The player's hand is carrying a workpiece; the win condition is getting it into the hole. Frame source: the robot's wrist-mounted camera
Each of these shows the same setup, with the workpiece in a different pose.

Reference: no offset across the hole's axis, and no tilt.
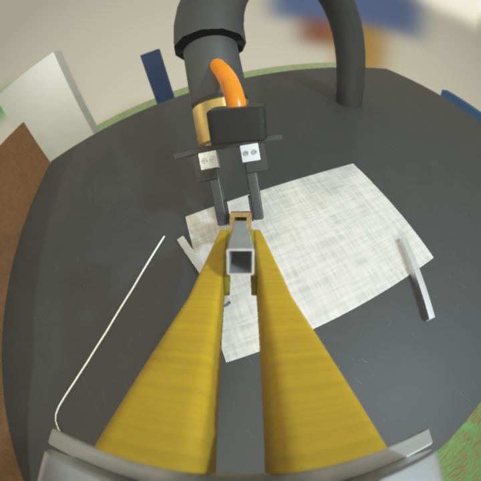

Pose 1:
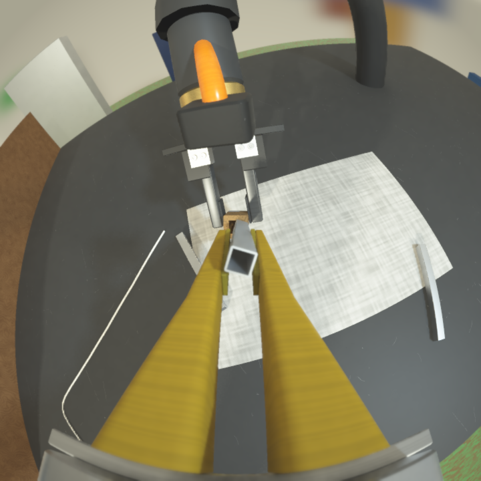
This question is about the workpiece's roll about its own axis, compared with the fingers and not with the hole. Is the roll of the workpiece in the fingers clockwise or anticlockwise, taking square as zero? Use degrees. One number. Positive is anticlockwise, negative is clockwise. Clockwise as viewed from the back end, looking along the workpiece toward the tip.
-17
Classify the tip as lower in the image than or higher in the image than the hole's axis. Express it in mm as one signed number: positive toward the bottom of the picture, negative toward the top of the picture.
-2
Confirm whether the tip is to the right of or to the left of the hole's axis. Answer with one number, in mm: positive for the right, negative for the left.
5
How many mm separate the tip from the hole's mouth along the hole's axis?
Unclear at this size: about 0 to 9 mm. A closer look would settle it.

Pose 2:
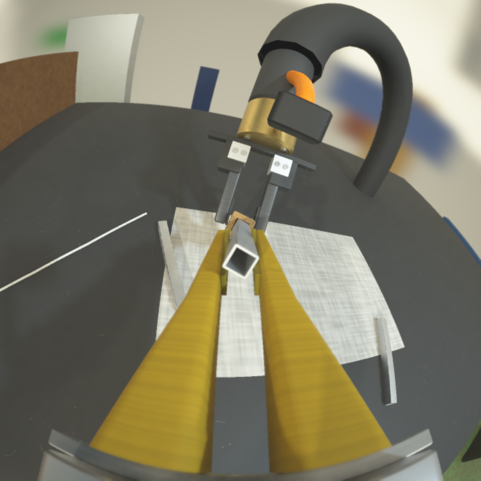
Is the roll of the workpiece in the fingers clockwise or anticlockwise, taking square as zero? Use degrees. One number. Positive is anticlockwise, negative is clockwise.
-31
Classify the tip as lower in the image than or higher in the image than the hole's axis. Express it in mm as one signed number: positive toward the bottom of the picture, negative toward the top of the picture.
0
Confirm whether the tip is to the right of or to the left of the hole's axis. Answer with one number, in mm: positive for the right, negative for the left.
0
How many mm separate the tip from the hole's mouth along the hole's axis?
Unclear from nearly end-on: about 0 to 6 mm. A look from the side would settle it.

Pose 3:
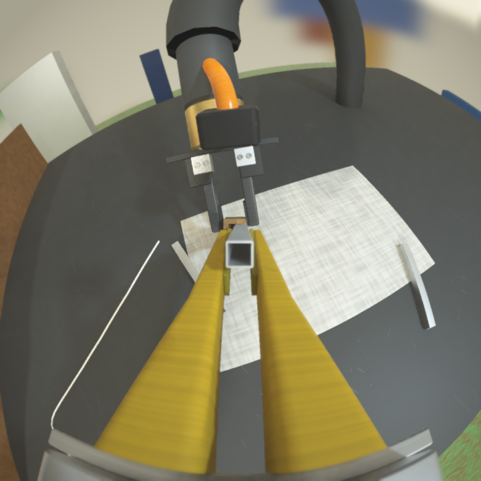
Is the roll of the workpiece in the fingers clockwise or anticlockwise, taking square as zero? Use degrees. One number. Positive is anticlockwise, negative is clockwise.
0
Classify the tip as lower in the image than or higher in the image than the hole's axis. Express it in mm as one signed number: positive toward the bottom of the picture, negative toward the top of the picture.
-2
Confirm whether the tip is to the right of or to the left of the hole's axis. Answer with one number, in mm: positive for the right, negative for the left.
6
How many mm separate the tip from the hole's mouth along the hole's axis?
Unclear from nearly end-on: about 1 to 23 mm. A look from the side would settle it.

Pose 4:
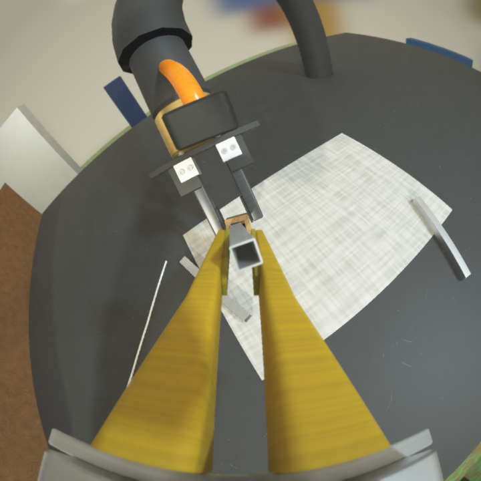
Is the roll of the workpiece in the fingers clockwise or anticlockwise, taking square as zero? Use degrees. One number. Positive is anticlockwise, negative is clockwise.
19
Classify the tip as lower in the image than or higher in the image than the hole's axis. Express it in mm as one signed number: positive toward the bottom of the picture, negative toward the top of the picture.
1
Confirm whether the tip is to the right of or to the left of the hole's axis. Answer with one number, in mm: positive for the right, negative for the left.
-2
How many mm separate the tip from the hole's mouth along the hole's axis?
Unclear from nearly end-on: about 0 to 7 mm. A look from the side would settle it.

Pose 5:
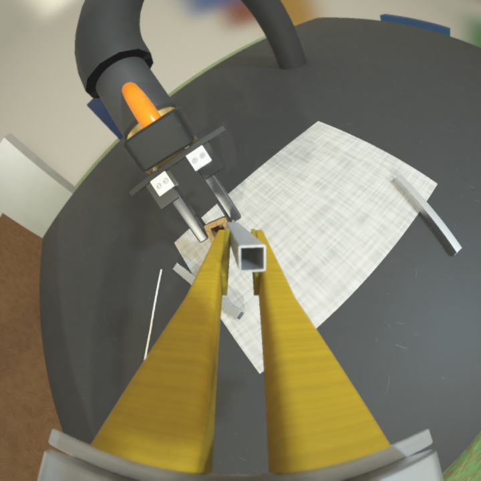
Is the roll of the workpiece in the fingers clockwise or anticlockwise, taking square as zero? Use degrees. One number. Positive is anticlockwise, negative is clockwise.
1
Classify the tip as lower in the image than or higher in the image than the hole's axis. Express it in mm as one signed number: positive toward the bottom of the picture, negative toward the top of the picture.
-5
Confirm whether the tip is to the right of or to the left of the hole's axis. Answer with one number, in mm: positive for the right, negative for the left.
12
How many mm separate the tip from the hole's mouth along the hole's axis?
Unclear from nearly end-on: about 0 to 15 mm. A look from the side would settle it.

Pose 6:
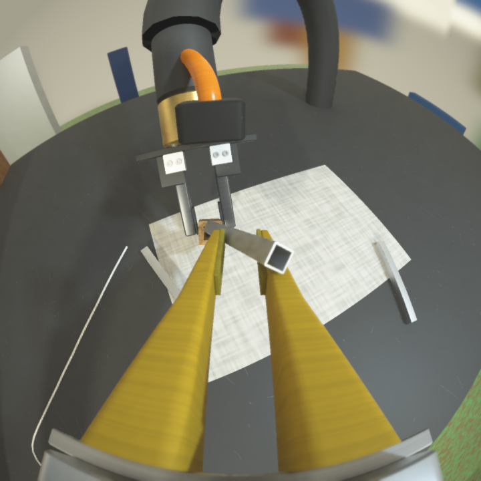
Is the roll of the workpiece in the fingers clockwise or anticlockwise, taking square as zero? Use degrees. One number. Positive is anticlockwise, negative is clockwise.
-28
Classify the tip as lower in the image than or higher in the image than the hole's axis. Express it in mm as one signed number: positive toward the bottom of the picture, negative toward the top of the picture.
-5
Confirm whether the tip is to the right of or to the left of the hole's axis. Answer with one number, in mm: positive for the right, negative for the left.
0
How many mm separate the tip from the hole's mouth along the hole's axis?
Unclear from nearly end-on: about 0 to 11 mm. A look from the side would settle it.

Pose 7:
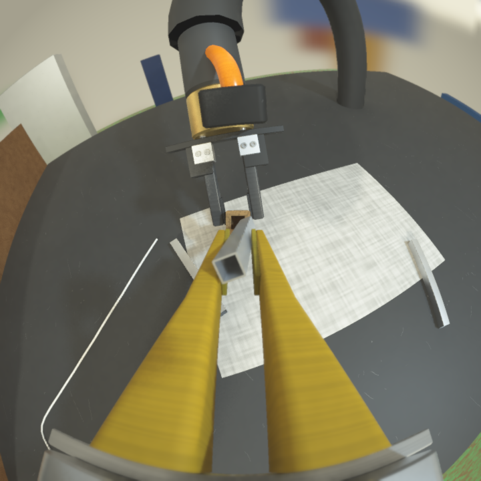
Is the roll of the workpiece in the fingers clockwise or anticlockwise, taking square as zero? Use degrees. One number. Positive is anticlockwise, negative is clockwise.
23
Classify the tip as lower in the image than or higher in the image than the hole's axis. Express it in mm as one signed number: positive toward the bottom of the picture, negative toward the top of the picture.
0
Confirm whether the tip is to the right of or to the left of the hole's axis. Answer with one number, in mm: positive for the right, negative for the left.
8
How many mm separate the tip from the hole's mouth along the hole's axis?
Unclear from nearly end-on: about 0 to 9 mm. A look from the side would settle it.
